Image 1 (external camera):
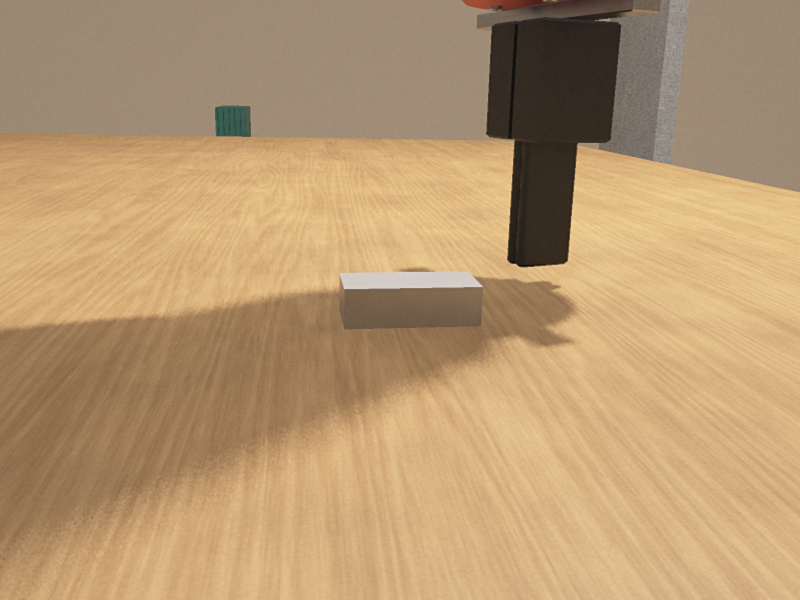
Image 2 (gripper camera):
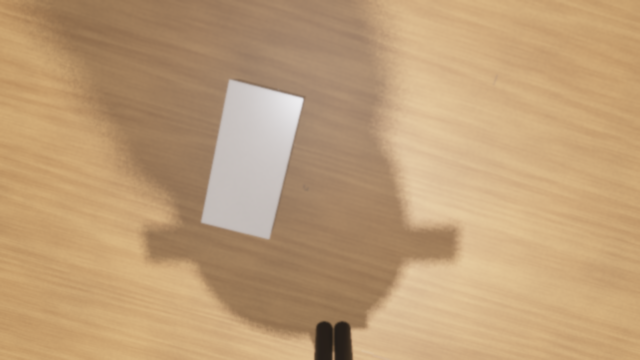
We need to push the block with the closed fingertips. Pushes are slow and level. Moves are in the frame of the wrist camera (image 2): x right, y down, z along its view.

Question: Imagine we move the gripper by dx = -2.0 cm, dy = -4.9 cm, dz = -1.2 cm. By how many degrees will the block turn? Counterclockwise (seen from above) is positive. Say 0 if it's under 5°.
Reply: -18

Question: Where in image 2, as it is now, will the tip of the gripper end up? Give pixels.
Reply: [269, 202]
